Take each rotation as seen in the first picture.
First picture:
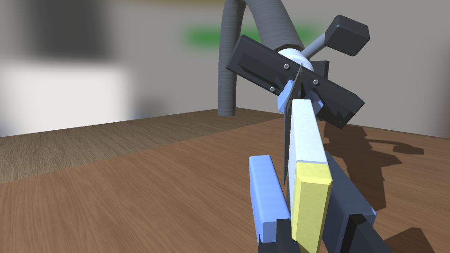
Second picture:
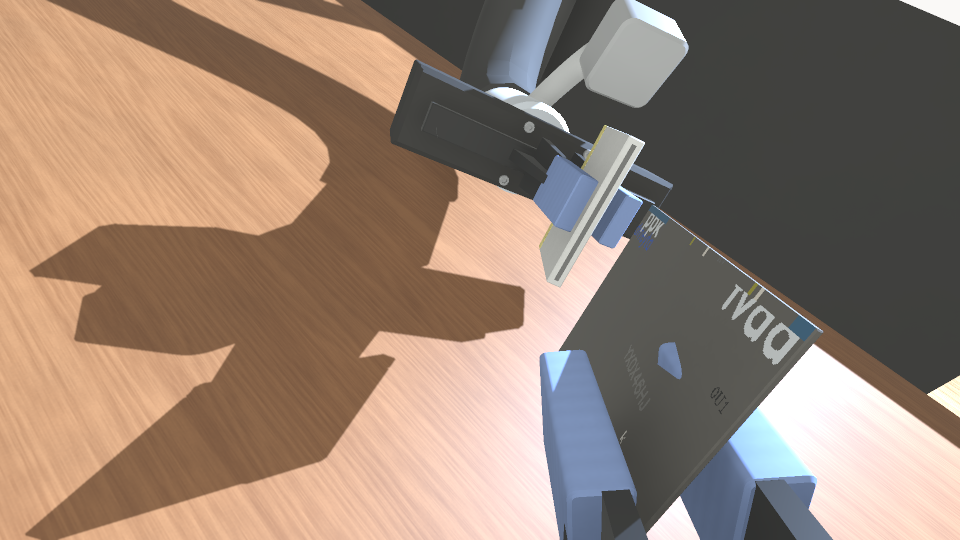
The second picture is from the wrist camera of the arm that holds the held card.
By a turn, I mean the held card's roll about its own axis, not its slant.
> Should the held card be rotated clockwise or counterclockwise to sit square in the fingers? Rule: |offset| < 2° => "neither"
Clockwise
